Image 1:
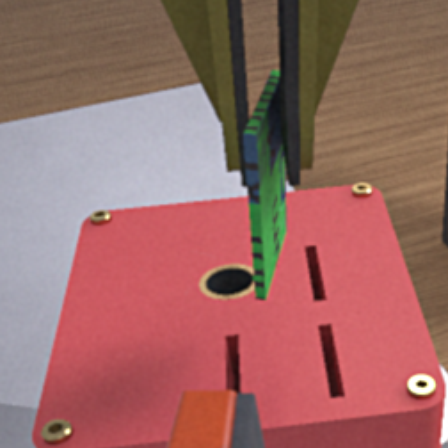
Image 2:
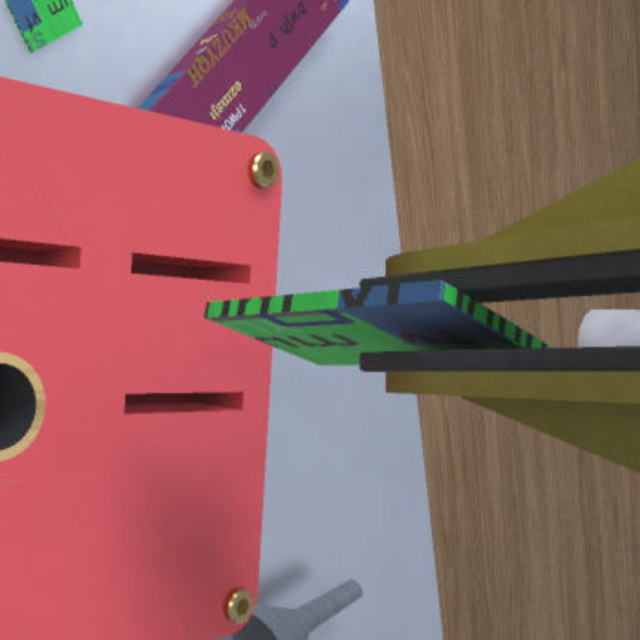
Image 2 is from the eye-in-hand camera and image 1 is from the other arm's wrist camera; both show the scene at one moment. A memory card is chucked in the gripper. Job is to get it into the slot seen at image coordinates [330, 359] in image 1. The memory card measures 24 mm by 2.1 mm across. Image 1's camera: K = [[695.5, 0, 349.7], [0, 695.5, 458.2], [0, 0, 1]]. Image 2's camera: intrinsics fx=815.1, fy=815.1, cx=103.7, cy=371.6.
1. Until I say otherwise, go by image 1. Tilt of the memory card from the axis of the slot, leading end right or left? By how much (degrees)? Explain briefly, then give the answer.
Leading end at (272, 263)
30 mm back along its center line: (265, 112)
If it were straight, that would be at (250, 108)
The difference has a component of 14.1 px right
At about 5.96 px/mm, that's 14.1 / 5.96 = 2.4 mm
Its tail end leans asin(2.4 / 30) = 5° that way, so its leading end points left
So: left, 5 degrees

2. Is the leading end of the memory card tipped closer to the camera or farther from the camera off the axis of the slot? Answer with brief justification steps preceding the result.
Leading end at (272, 263)
30 mm back along its center line: (265, 112)
If it were straight, that would be at (250, 108)
The difference has a component of 4.1 px closer to the camera
At about 2.42 px/mm, that's 4.1 / 2.42 = 1.7 mm
Its tail end leans asin(1.7 / 30) = 3° that way, so its leading end points farther from the camera
So: farther

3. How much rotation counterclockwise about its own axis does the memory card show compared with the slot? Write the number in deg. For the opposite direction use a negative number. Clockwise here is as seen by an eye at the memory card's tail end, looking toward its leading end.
-14

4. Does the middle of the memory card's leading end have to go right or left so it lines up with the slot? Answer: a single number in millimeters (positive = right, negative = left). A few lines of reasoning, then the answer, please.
Leading end at (272, 263), slot at (330, 359)
Gap along the axis ≈ 21.8 mm
Pushed straight in, it lands at (283, 348)
Its miss has a component of 45.5 px left
Scale that way ≈ 4.5 px/mm
Offset = 45.5 / 4.5 = 10.1 mm
So: 10.1

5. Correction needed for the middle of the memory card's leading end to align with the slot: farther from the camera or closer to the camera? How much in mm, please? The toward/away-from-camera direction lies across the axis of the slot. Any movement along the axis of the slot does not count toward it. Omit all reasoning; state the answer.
closer, 5.3 mm

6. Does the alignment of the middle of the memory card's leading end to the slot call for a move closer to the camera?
yes

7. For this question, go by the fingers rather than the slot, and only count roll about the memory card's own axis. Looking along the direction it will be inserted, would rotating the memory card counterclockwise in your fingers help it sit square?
Yes

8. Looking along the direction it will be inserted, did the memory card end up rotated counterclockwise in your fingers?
No
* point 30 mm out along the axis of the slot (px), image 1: (321, 235)
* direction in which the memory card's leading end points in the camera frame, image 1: [-0.05, 0.63, 0.78]
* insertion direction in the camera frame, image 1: [0.04, 0.67, 0.75]
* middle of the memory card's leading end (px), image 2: (265, 335)
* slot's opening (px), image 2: (194, 269)
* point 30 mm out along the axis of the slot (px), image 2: (345, 263)
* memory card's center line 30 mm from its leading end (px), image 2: (482, 325)
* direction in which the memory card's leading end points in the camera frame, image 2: [-0.62, 0.00, 0.79]
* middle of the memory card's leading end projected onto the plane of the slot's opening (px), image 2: (163, 330)
